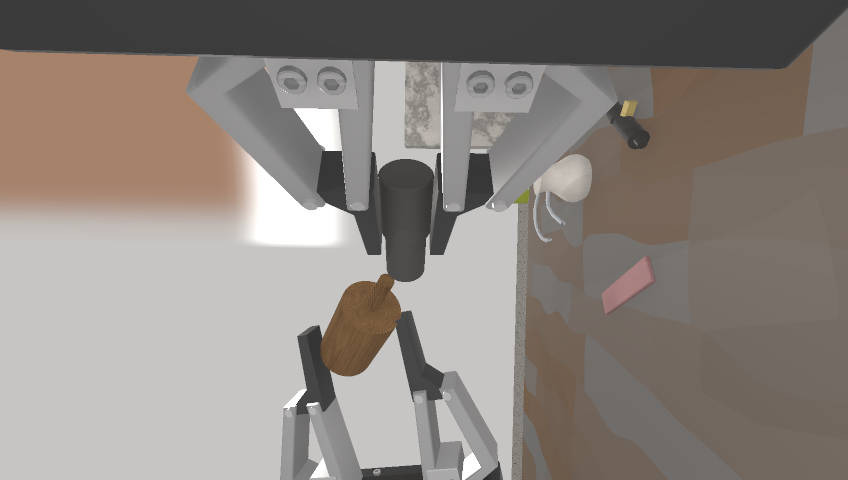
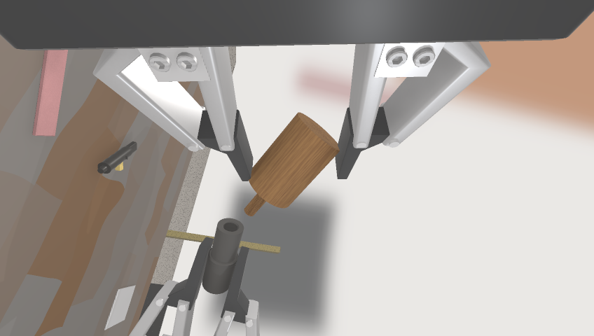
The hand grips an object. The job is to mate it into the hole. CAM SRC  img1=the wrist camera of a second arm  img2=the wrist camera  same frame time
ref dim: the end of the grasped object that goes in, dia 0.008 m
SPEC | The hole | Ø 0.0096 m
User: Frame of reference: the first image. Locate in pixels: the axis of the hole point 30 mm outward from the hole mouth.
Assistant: (405, 305)
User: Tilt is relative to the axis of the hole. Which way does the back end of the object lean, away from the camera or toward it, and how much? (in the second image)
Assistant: Toward the camera, 2 degrees.
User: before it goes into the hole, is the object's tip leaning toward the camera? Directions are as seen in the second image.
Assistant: no
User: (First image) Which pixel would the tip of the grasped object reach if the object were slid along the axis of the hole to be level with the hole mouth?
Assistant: (386, 262)
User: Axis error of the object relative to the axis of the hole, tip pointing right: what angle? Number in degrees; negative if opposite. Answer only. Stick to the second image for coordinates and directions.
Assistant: -22
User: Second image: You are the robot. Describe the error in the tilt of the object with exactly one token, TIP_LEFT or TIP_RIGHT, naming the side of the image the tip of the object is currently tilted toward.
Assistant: TIP_LEFT
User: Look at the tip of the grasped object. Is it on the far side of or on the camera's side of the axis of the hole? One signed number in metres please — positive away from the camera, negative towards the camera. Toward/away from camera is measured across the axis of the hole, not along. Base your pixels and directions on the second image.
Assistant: 0.0023
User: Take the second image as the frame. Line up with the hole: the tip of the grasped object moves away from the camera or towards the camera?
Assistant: Towards
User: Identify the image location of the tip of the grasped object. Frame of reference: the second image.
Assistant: (248, 212)
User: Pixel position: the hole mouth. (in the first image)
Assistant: (405, 267)
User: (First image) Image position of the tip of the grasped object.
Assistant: (387, 279)
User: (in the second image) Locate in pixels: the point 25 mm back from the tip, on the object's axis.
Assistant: (271, 186)
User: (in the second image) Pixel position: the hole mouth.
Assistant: (230, 226)
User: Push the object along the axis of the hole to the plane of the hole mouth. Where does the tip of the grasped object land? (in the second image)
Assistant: (244, 227)
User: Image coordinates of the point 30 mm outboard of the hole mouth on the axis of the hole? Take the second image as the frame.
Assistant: (240, 187)
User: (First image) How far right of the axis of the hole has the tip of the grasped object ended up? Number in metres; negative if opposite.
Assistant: -0.0088
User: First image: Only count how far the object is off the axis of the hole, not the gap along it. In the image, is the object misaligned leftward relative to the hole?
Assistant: Yes
